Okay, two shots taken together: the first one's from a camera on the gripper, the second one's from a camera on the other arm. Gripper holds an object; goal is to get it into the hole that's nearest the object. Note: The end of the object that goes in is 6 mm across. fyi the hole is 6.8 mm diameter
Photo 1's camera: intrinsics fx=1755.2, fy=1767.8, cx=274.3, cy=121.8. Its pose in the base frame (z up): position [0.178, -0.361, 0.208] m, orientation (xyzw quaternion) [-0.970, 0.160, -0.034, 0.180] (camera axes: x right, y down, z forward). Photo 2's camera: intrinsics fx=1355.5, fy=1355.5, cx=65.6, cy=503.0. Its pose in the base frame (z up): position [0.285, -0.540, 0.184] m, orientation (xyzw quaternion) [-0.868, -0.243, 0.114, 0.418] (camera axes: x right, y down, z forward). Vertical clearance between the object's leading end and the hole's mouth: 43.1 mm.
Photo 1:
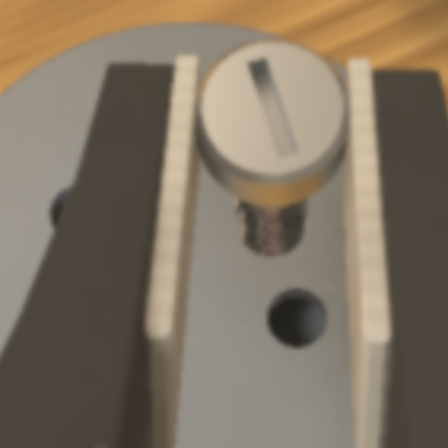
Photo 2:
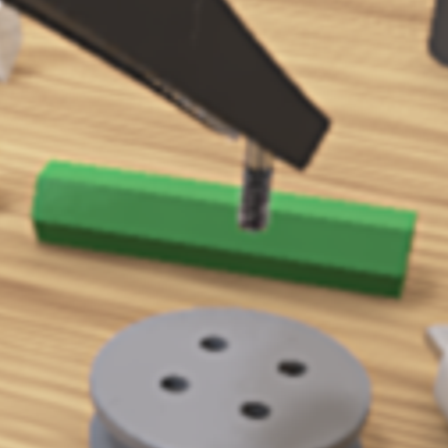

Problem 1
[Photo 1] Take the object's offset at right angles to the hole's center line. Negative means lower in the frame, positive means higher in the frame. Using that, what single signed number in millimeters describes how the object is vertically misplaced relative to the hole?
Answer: -3.3 mm
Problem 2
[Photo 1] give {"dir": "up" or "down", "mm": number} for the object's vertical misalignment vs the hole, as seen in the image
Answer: {"dir": "down", "mm": 3.3}
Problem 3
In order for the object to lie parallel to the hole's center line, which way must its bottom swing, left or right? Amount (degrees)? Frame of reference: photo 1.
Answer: 0.1° left
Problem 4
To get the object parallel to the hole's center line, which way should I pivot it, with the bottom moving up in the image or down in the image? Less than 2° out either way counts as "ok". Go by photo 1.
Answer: ok
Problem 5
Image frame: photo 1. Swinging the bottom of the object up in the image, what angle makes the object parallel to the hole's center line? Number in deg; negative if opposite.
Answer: 0.3
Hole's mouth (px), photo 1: (296, 318)
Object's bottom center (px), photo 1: (271, 226)
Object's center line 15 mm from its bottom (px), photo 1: (272, 166)
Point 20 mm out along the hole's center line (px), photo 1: (300, 266)
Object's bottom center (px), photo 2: (252, 225)
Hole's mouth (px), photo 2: (255, 410)
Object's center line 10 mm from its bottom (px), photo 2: (257, 177)
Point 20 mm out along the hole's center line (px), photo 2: (264, 329)
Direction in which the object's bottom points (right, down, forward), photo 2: [-0.01, 0.78, 0.62]
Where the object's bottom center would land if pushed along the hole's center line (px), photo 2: (234, 409)
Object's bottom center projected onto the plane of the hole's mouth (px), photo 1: (269, 347)
